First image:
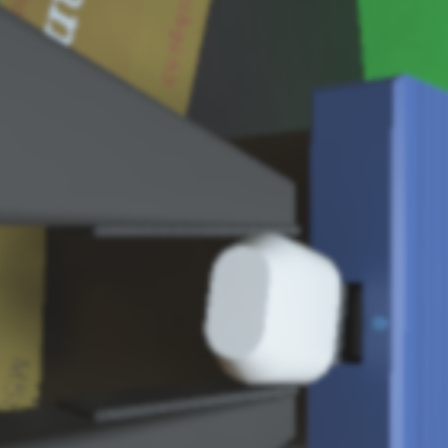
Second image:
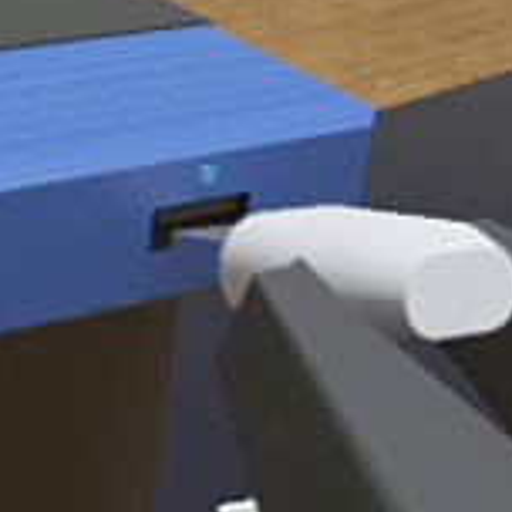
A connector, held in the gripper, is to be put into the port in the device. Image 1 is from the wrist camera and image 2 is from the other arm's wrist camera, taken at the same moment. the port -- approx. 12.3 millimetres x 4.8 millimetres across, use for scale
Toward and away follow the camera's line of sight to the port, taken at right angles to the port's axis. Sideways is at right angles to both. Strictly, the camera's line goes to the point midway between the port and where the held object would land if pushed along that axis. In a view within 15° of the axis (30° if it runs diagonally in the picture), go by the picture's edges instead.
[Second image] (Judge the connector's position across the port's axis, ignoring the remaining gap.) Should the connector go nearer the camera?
Yes
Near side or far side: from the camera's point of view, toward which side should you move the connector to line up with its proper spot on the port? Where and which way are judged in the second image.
Near side
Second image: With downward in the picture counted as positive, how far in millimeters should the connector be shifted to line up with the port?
-1 mm
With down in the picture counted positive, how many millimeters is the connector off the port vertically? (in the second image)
1 mm
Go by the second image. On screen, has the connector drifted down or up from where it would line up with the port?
Down
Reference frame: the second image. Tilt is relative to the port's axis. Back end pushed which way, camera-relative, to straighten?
Away from the camera.
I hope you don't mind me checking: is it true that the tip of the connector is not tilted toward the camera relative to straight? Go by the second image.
Yes
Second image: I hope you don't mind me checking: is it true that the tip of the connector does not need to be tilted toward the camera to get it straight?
No
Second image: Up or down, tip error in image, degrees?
Down 13°
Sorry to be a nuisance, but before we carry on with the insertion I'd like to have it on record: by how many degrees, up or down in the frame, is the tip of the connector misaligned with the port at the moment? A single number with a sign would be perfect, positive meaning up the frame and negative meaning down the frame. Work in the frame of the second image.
-13°
